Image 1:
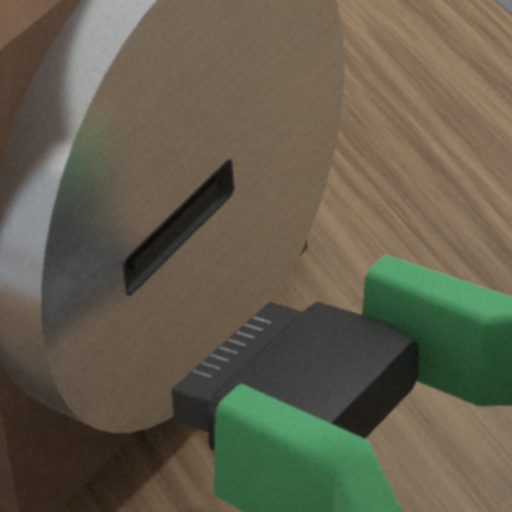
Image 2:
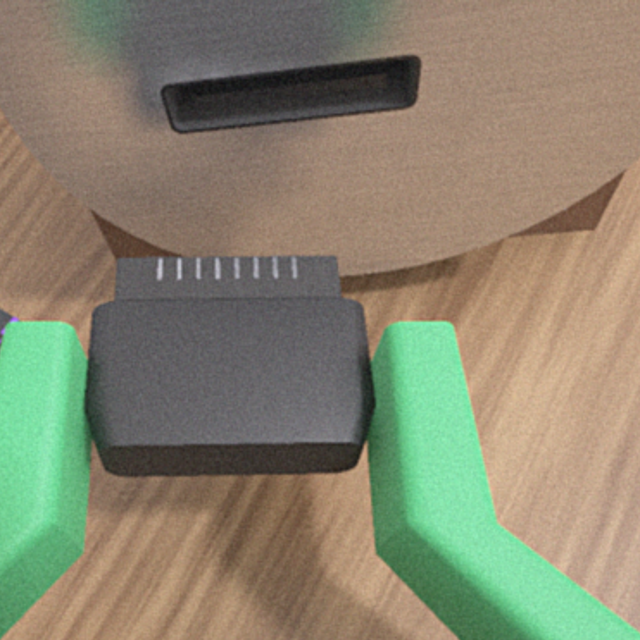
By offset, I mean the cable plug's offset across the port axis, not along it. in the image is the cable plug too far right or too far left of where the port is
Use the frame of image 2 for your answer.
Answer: too far left
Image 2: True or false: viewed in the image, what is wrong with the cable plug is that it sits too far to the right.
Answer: False
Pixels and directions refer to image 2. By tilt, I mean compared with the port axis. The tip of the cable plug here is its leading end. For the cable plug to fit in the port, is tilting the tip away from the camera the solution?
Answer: No
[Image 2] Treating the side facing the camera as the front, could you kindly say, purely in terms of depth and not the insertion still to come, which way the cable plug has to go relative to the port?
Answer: Toward the front
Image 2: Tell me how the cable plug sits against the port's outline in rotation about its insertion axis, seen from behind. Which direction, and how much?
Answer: Clockwise, 8 degrees
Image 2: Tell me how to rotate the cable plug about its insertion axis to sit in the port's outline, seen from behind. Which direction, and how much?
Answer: Counterclockwise, 8 degrees
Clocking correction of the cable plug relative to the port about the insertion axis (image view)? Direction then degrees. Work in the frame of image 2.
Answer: CCW 8 deg
